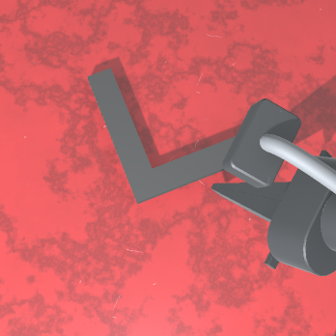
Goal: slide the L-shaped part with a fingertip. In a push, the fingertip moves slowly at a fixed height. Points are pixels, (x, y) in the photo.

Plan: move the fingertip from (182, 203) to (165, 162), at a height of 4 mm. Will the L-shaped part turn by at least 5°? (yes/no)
no
